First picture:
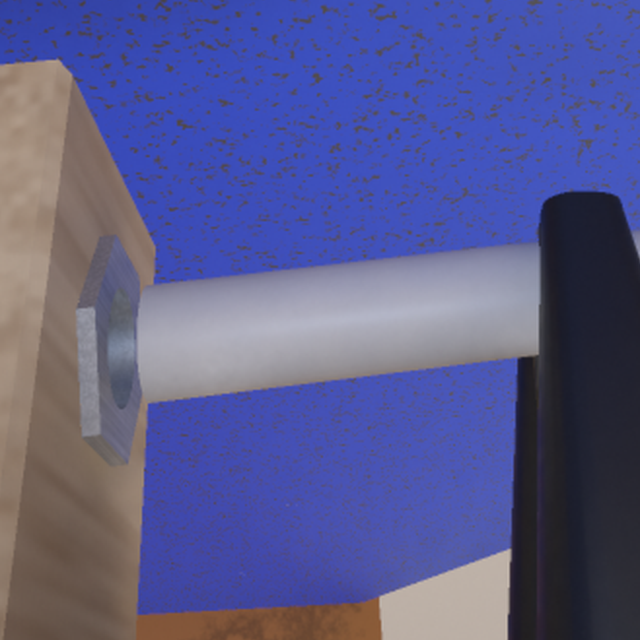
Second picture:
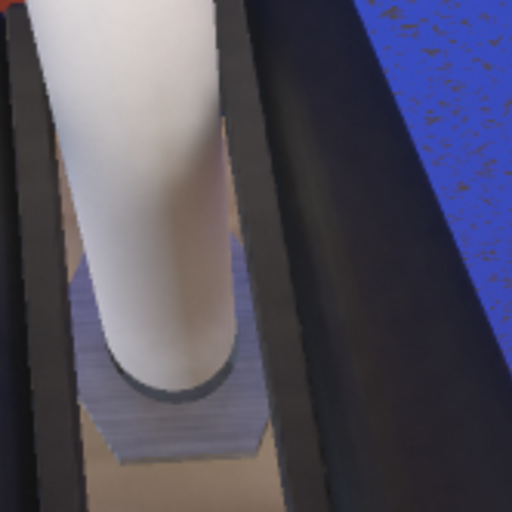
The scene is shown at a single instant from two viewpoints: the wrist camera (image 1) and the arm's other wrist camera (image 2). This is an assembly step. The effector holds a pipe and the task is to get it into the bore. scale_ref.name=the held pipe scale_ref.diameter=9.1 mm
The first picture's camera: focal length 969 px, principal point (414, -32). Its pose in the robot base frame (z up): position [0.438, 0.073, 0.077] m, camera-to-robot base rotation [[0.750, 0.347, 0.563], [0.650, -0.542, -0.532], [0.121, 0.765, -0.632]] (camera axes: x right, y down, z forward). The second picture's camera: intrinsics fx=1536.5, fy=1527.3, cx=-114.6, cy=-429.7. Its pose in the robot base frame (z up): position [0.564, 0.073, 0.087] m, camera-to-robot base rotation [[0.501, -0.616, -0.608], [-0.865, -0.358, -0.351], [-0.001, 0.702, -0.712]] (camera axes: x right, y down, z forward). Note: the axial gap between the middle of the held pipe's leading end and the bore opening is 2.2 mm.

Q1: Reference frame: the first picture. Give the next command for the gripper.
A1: It's lined up and straight, so push it straight in.
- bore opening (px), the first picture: (122, 347)
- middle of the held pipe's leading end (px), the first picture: (149, 342)
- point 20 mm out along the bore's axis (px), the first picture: (365, 318)
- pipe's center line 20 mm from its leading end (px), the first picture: (391, 314)
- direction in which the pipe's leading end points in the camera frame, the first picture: [-0.99, 0.09, -0.08]
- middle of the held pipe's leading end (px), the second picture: (168, 319)
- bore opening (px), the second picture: (171, 332)
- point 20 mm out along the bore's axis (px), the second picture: (153, 216)
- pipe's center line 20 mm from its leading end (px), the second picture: (150, 201)
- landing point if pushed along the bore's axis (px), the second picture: (170, 331)
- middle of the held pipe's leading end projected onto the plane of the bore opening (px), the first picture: (121, 346)
